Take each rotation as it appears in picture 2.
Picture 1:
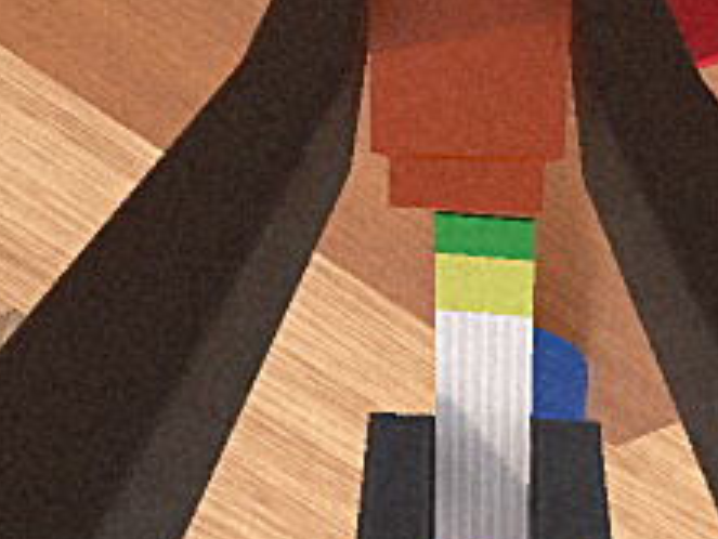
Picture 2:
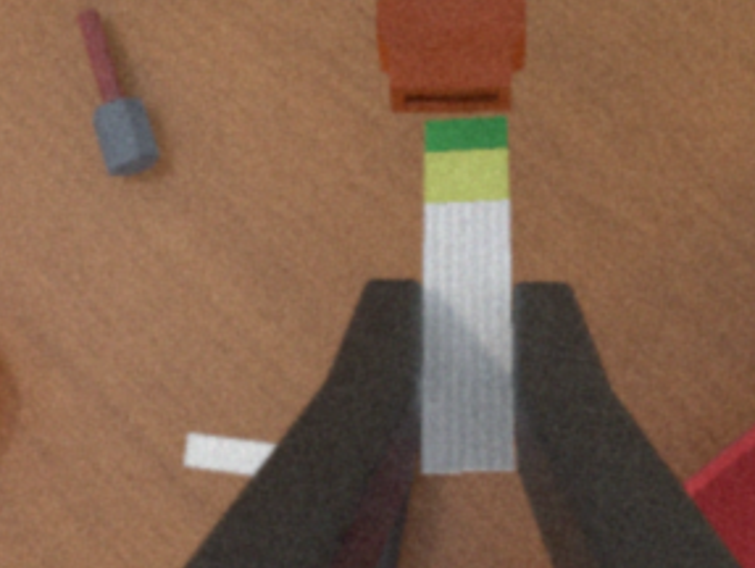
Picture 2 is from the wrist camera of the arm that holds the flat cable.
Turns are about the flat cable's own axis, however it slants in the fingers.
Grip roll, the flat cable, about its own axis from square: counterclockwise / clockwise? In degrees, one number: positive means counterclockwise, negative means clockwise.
+6
